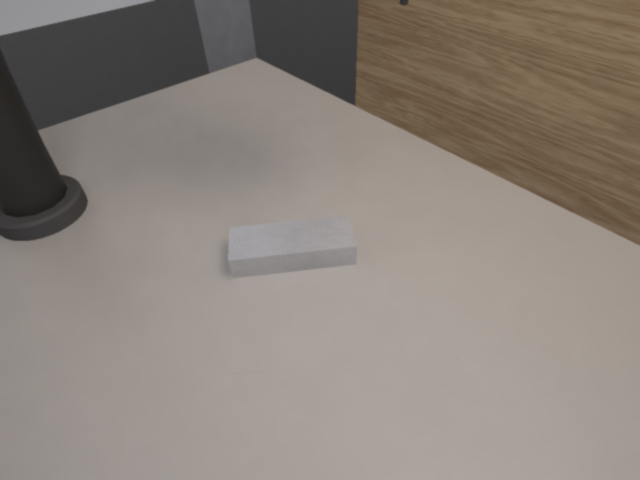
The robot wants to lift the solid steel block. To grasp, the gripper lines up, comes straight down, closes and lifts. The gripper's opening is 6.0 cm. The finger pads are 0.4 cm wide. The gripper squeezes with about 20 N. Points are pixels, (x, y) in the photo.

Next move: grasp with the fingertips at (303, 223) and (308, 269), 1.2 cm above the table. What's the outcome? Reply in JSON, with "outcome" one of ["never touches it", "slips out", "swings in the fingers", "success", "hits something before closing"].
{"outcome": "success"}
